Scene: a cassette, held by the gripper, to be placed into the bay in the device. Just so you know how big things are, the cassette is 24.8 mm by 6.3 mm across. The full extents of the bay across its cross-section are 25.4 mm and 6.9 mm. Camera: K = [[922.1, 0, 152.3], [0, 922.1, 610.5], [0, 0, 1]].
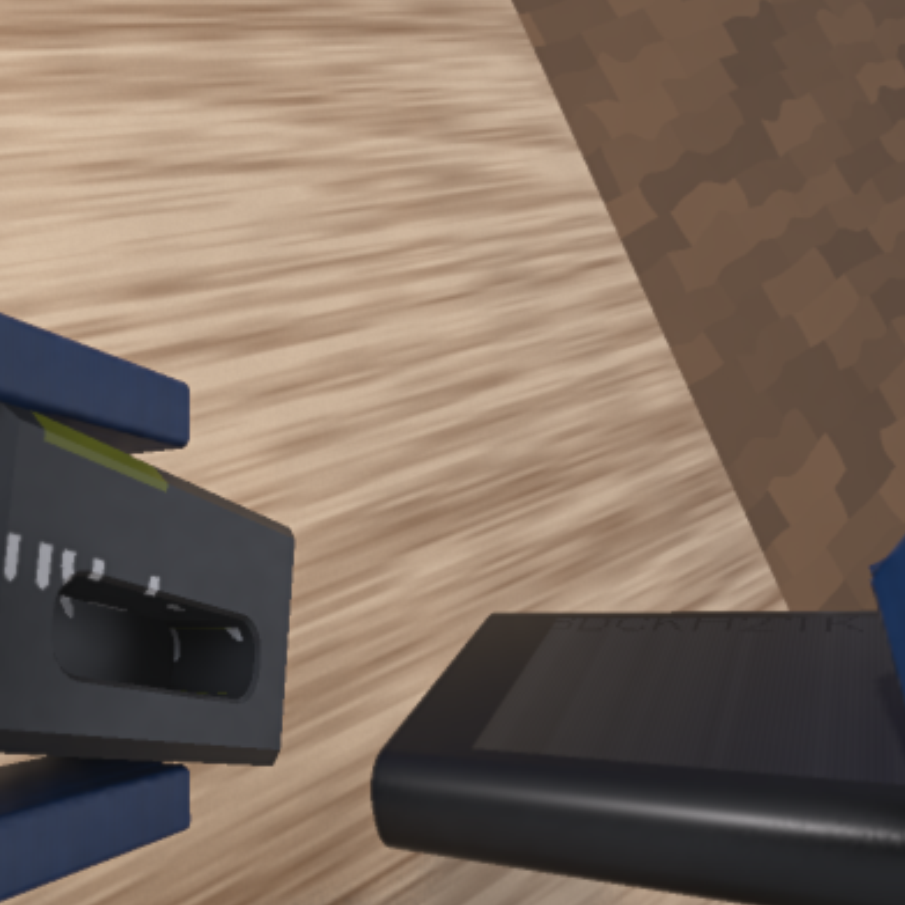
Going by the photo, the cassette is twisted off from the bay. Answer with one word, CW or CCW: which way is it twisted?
CCW
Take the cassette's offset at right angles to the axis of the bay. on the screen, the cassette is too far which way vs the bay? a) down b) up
a
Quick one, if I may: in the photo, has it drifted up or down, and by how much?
Down, 4 mm
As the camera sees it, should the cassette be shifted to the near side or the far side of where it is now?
the near side
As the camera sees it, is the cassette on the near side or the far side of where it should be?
the far side
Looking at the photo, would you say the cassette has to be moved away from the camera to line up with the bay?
No
